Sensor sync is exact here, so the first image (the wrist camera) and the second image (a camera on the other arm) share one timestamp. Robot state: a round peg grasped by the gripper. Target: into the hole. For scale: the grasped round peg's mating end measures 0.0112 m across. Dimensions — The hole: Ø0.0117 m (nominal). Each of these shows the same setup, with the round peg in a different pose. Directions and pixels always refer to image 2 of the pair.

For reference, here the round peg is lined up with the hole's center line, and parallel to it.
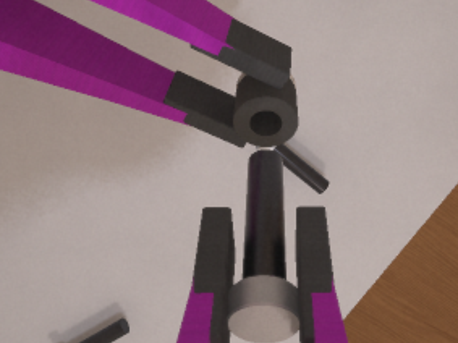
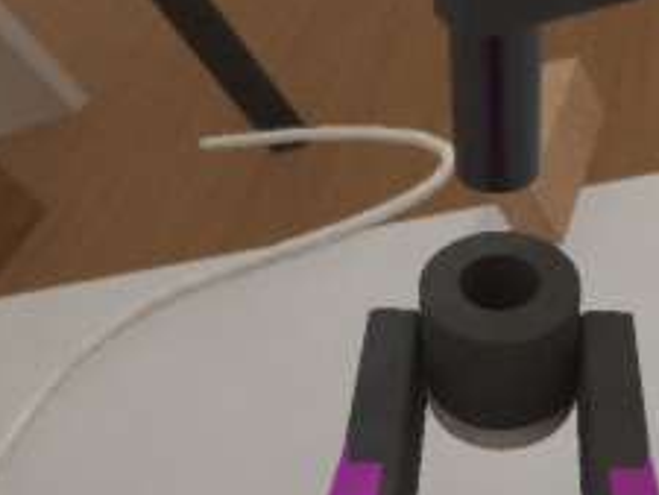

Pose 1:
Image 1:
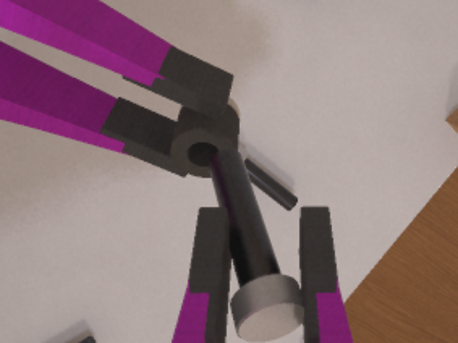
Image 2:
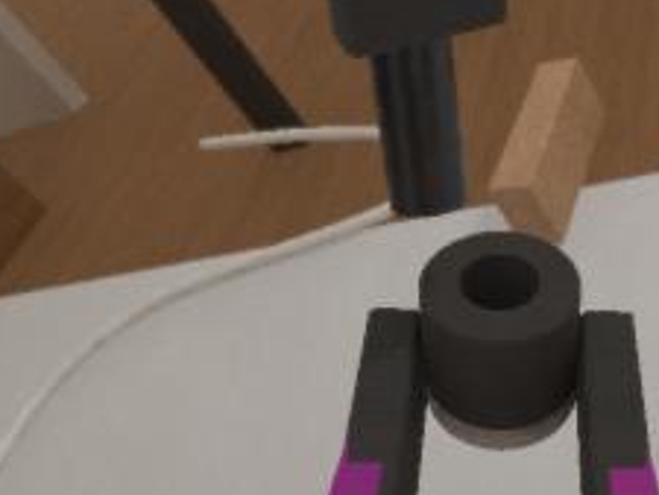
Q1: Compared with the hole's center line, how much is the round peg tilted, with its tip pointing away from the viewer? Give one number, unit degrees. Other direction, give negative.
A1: -16
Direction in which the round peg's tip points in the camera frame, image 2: [0.10, 0.95, 0.30]
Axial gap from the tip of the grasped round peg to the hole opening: 10.6 mm
